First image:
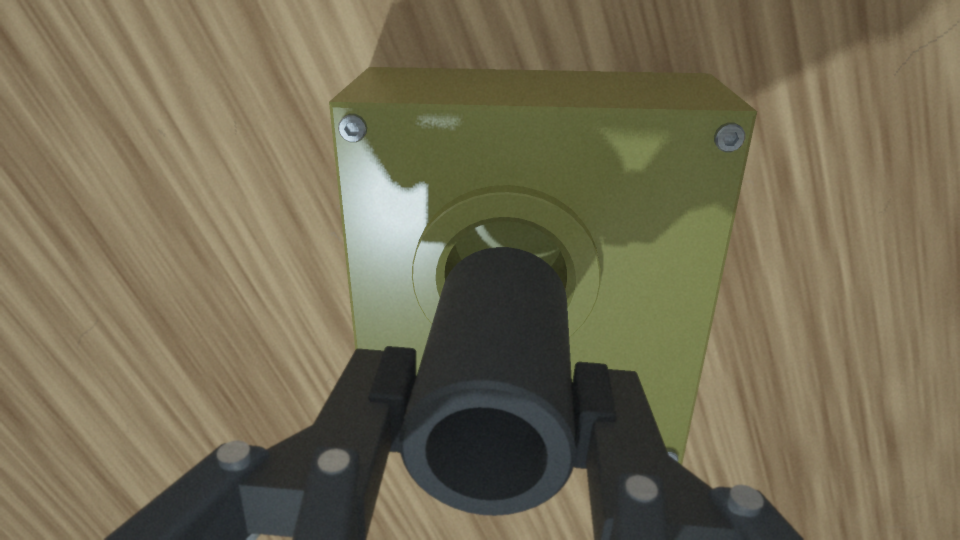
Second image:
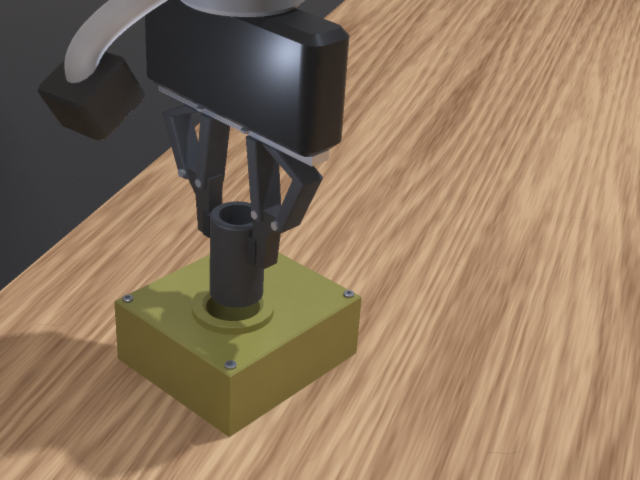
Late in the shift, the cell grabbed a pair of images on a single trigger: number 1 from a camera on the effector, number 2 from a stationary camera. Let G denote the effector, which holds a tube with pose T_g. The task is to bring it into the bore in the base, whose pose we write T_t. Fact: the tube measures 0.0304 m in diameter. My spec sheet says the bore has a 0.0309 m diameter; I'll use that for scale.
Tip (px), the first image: (503, 303)
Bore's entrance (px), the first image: (505, 281)
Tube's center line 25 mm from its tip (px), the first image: (496, 365)
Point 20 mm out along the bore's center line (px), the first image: (502, 325)
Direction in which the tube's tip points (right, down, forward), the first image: [0.09, -0.46, 0.88]
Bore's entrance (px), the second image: (233, 303)
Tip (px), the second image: (236, 291)
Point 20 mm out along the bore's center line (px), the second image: (233, 273)
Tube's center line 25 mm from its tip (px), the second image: (237, 255)
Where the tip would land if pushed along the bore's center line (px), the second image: (236, 301)
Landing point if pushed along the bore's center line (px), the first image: (504, 290)
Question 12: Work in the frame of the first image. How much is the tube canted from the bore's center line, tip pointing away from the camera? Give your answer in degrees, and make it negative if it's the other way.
1
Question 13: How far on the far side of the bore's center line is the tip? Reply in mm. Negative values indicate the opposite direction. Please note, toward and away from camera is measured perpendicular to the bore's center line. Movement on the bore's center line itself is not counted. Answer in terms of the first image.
2.5
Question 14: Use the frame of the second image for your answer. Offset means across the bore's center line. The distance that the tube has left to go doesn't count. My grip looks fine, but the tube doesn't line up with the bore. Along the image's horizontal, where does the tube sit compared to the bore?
To the right of it.
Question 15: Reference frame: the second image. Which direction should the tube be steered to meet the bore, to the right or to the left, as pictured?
It should be steered to the left.
